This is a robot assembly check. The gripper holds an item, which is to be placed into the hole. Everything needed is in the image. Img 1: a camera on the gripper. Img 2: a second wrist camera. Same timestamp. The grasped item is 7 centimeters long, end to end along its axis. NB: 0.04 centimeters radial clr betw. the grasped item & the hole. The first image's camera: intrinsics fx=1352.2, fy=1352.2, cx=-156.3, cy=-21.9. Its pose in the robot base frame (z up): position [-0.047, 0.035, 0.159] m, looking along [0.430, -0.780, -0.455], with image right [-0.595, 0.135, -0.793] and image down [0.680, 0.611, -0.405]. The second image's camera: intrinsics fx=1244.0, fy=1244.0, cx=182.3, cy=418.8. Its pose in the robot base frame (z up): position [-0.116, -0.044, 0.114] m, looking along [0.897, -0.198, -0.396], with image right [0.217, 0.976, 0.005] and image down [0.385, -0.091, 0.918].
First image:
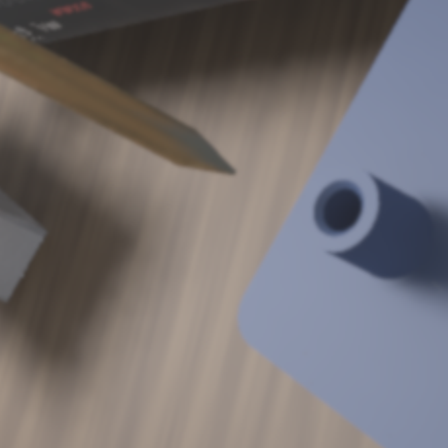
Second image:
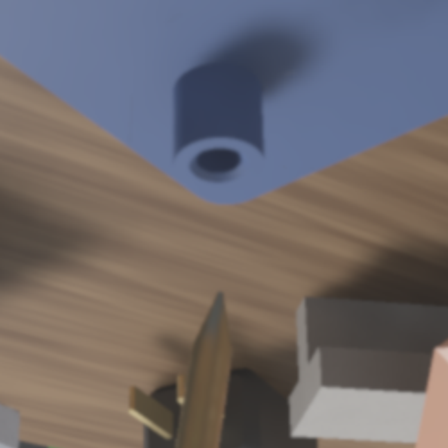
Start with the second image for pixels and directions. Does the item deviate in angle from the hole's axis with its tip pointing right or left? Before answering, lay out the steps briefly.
Tip at [220, 292]
10 mm back along its center line: [208, 373]
If it were straight, that would be at [222, 370]
The difference has a component of 14.1 px left
At about 8.84 px/mm, that's 14.1 / 8.84 = 1.6 mm
Its tail end leans asin(1.6 / 10) = 9° that way, so its tip points right
Answer: Right
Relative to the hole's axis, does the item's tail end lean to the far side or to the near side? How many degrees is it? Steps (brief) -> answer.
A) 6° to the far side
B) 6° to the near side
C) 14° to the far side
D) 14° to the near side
Tip at [220, 292]
10 mm back along its center line: [208, 373]
If it were straight, that would be at [222, 370]
The difference has a component of 4.3 px to the far side
At about 3.8 px/mm, that's 4.3 / 3.8 = 1.1 mm
Its tail end leans asin(1.1 / 10) = 6° that way, so its tip points to the near side
Answer: A
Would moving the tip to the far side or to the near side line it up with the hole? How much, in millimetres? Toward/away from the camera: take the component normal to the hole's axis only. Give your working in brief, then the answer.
The second image: tip at [220, 292], hole at [219, 165]
The first image: tip at [234, 172], hole at [338, 207]
Let g be the gap along the axis, d the offset away from the second image's camera, and s the offset to the right in the second image
s ≈ -0.1 mm
In the second image it looks 14.4 mm out along the axis: 0.82 g + 0.57 d = 14.4
In the first image it looks 2.0 mm across the axis (down is positive): 0.79 d + 0.62 s = 2.0
Solving: g = 15.7 mm, d = 2.6 mm
Answer: 2.6 mm to the near side
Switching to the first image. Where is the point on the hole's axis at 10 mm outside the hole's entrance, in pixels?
[284, 179]
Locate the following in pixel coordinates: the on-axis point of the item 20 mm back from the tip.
[95, 99]
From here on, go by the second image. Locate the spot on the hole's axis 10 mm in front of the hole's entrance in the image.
[220, 237]
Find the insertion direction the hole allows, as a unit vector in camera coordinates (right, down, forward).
[-0.01, -0.92, 0.40]
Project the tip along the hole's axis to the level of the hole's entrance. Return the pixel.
[218, 178]
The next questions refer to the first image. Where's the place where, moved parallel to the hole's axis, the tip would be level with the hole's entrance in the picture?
[320, 217]
